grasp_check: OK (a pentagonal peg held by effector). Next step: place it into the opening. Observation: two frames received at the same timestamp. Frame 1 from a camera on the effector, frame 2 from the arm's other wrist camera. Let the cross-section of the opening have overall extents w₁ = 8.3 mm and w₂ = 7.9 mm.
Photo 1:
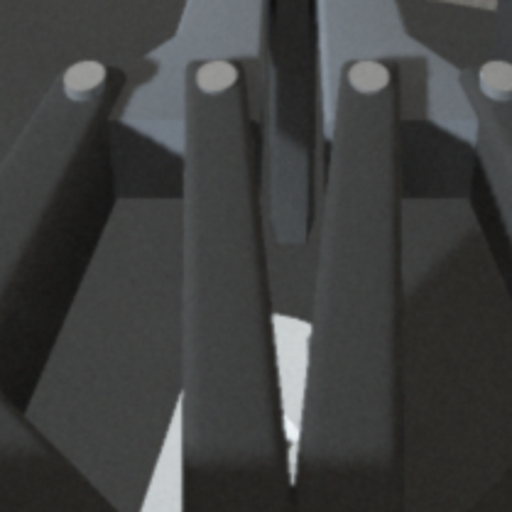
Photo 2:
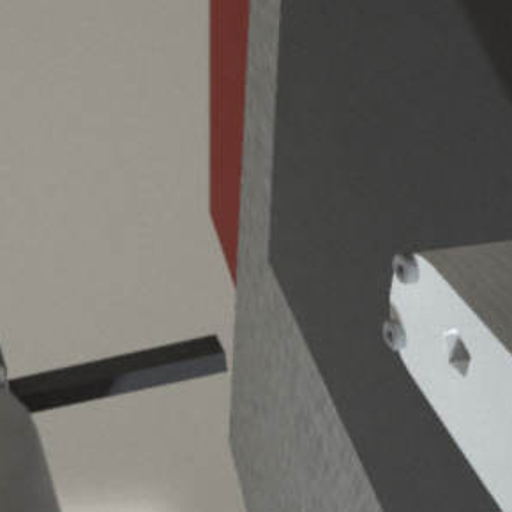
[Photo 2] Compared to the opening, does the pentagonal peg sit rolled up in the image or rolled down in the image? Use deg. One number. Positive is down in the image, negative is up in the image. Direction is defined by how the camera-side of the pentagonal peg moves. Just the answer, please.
-11.6
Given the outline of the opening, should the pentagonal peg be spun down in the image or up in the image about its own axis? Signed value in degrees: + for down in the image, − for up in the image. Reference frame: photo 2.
11.6
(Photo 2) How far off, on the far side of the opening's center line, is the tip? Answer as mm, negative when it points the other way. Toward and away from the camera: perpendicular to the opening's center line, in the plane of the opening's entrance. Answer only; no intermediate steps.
2.2
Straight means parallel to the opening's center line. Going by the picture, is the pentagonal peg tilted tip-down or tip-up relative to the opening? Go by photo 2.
tip-up
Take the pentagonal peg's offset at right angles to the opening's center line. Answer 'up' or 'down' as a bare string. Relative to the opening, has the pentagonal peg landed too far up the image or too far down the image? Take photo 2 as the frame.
up
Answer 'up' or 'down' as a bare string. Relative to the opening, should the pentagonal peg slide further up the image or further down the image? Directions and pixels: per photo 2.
down
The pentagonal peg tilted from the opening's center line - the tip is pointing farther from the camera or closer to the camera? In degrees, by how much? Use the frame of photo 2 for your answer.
Farther, 5.5°
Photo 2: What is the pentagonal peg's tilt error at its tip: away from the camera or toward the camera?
The tip is off by 5.5° away from the camera.
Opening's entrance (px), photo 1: [274, 435]
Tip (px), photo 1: [292, 226]
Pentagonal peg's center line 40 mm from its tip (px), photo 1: [292, 36]
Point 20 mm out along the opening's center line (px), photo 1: [277, 342]
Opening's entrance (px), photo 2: [456, 351]
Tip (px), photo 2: [220, 352]
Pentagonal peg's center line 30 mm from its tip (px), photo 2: [73, 384]
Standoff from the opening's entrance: 39.4 mm
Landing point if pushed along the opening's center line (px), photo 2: [443, 330]
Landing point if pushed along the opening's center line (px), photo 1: [285, 411]
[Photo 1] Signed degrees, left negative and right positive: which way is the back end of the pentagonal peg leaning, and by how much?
-1.8°
